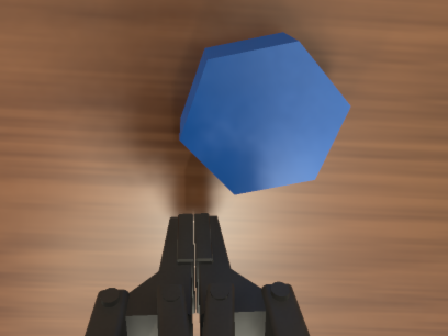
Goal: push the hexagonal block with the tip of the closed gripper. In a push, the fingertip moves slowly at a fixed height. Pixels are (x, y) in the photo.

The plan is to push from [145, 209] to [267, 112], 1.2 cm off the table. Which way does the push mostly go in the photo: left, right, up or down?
right

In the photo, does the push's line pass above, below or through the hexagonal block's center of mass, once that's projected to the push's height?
Through it

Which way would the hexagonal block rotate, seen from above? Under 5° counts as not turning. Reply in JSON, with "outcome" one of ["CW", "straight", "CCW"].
{"outcome": "straight"}
